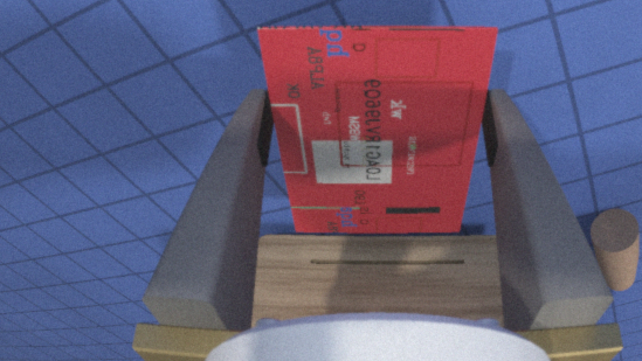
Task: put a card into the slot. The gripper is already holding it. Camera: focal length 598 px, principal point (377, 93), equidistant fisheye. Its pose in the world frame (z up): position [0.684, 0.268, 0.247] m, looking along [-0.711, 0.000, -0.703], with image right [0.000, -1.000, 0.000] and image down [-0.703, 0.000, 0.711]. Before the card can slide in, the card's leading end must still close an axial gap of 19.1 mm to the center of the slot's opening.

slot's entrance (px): (387, 262)
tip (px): (377, 232)
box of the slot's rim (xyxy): [312, 259, 462, 263]
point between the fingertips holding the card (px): (377, 100)
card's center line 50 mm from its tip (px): (377, 133)
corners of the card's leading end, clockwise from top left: (300, 230), (455, 230), (455, 232), (300, 232)
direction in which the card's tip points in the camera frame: [0.00, 0.70, 0.71]
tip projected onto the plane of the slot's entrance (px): (377, 259)

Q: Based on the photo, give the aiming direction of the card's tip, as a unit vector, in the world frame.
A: [-1.00, 0.00, 0.00]

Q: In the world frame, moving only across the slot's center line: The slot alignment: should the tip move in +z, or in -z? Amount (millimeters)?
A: +z, 1.1 mm

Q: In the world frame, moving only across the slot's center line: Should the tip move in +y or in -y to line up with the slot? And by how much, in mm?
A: -y, 3.7 mm

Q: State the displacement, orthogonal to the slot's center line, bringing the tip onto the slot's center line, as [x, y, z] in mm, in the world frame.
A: [0.0, -3.7, 1.1]

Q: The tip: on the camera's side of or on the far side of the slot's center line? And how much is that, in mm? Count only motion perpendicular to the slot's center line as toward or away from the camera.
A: far side, 1.0 mm

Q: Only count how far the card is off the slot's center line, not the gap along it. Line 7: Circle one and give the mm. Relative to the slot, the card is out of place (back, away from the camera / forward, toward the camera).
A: Back, away from the camera, 1.0 mm
